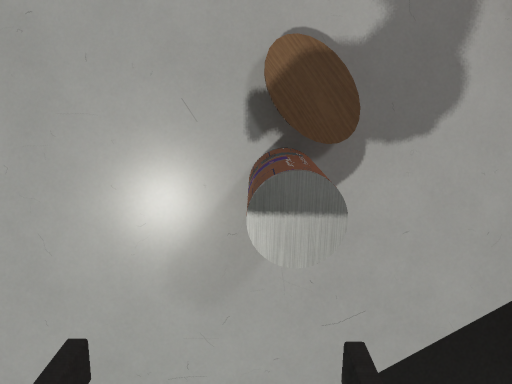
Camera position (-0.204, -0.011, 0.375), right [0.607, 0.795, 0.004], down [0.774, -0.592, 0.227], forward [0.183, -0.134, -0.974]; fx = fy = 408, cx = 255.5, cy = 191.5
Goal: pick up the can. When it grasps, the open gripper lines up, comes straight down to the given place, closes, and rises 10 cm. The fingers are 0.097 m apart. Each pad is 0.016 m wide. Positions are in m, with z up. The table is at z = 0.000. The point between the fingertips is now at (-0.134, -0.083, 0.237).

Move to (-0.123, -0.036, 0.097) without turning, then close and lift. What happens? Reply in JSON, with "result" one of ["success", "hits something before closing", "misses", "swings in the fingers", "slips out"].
{"result": "success"}

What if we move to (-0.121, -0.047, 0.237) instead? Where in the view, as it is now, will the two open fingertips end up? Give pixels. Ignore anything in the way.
(182, 332) and (438, 335)

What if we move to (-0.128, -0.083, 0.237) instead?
(101, 370) and (351, 373)
